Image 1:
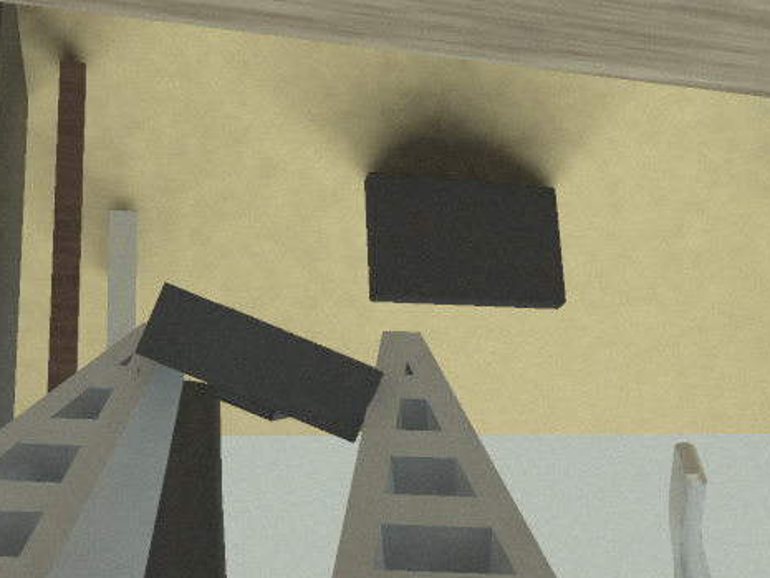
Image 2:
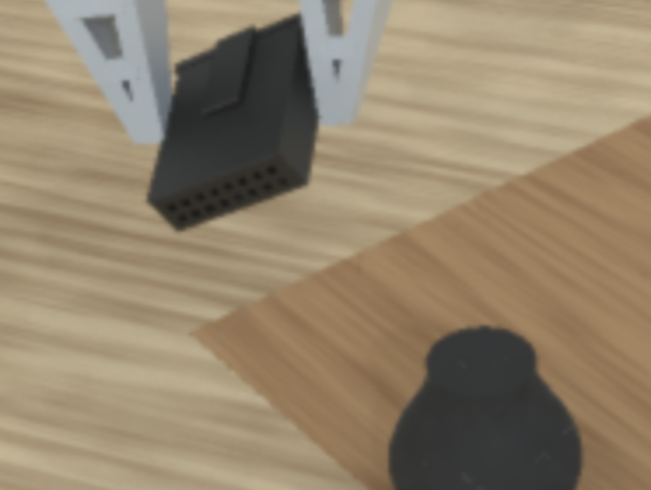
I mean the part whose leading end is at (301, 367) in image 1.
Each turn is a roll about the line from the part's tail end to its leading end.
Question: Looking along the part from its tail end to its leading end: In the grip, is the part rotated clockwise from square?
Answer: Yes
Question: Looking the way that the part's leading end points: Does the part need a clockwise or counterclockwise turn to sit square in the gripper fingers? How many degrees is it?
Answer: 21° counterclockwise
